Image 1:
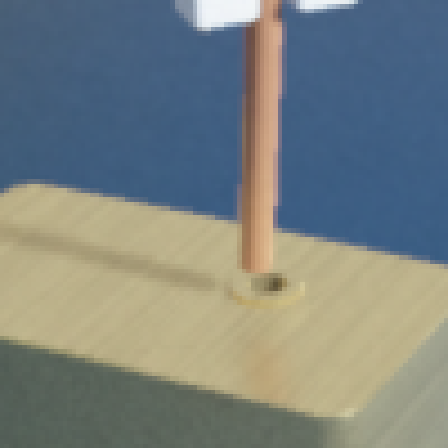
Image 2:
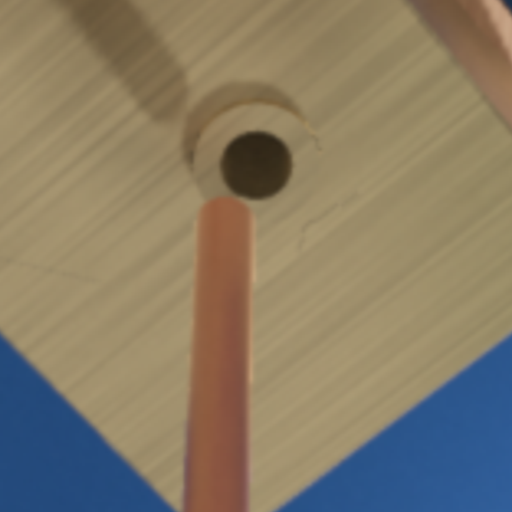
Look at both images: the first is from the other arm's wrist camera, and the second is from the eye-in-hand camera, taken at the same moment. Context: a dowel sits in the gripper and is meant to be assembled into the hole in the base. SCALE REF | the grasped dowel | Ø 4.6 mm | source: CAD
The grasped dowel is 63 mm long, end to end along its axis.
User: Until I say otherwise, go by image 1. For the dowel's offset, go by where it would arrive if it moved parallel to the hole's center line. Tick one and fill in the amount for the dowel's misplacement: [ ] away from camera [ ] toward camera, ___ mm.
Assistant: Toward camera, 3.4 mm

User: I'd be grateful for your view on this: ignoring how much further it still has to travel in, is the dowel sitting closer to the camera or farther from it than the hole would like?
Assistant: closer

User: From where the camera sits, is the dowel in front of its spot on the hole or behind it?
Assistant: in front

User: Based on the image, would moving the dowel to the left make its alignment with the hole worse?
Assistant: Yes

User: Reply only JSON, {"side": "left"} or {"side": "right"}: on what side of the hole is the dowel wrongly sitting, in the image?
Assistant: {"side": "left"}

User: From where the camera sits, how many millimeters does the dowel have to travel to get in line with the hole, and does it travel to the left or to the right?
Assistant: 1.5 mm, to the right

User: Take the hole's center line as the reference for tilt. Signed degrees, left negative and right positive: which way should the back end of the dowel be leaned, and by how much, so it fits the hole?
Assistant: -3°

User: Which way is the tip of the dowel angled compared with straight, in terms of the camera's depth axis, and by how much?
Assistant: Away from the camera, 15°

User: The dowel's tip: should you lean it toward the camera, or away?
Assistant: toward

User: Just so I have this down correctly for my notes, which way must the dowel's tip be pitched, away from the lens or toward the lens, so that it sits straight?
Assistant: Toward
